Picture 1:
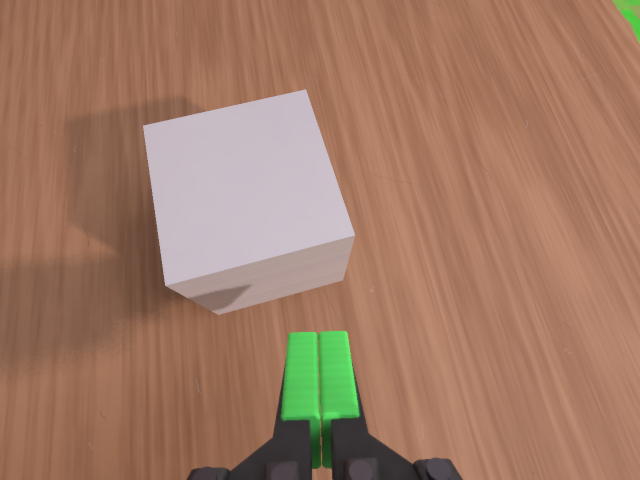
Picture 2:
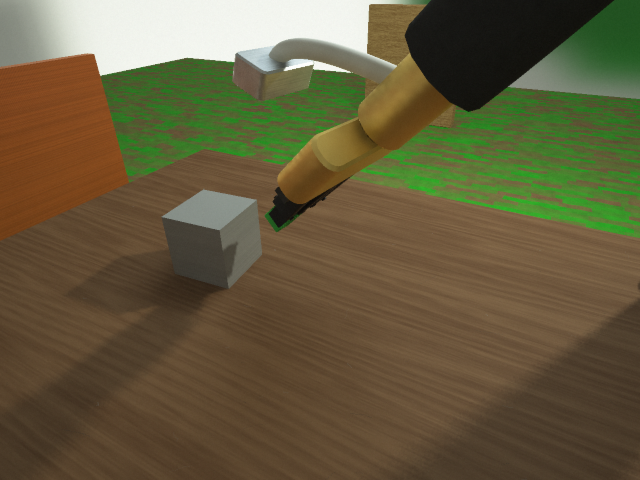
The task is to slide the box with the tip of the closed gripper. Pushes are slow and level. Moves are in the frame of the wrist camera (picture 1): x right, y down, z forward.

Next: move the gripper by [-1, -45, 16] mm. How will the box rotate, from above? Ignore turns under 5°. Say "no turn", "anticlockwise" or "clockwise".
anticlockwise

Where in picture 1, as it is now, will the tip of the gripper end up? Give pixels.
[315, 217]
